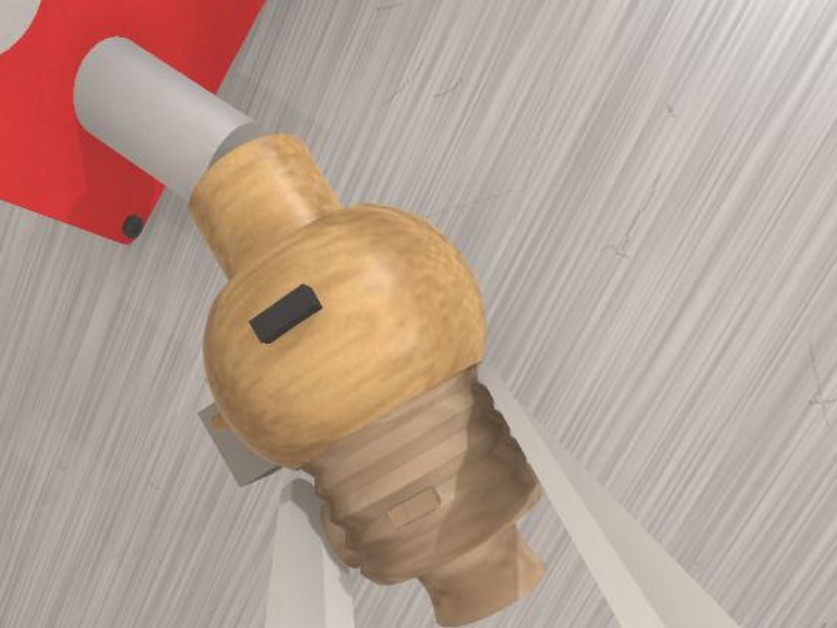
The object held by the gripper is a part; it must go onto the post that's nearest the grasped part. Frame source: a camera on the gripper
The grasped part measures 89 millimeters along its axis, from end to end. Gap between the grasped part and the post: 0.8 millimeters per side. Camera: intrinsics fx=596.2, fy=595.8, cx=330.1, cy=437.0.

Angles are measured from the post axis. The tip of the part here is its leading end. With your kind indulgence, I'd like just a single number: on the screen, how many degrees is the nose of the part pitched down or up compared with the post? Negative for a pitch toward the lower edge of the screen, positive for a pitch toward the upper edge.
+24°
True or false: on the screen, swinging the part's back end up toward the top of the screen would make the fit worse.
False
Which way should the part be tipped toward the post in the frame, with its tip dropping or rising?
dropping
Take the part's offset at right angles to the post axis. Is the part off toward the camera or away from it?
toward
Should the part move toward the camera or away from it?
away
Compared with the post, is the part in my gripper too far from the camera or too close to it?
It's too close to the camera.
